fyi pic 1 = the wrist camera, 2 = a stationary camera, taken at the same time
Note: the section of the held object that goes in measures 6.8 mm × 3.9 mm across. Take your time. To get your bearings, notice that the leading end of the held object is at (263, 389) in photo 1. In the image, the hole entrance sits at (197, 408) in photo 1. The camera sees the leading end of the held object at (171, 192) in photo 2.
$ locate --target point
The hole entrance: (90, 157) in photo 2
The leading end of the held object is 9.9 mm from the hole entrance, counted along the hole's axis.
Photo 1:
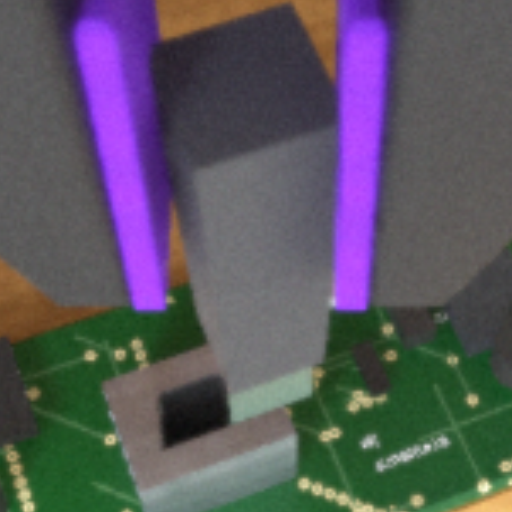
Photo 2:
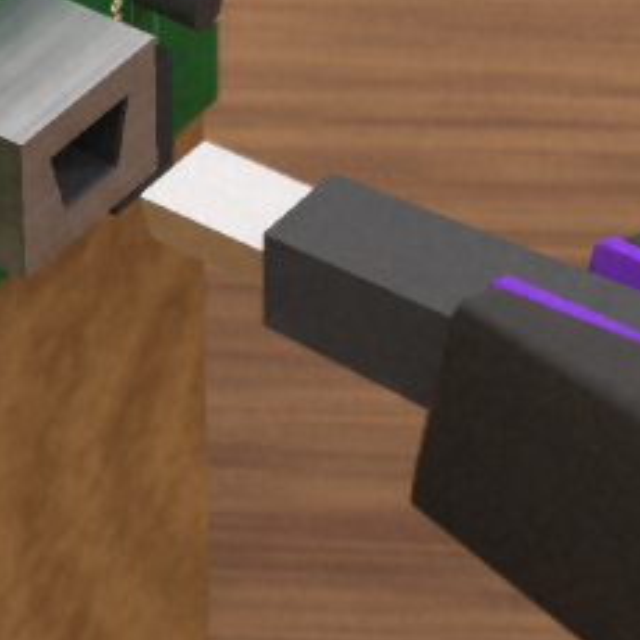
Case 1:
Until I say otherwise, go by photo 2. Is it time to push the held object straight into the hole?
Not yet. Move the held object 6.5 mm further from the camera. Then slide it straight in.
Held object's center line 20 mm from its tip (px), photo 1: (256, 272)
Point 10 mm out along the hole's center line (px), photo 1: (190, 360)
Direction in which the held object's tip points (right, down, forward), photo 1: [0.00, 0.52, 0.85]
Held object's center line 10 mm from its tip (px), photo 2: (303, 251)
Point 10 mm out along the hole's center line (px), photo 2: (216, 214)
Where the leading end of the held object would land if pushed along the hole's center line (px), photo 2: (45, 136)
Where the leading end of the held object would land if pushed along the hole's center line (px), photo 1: (266, 435)
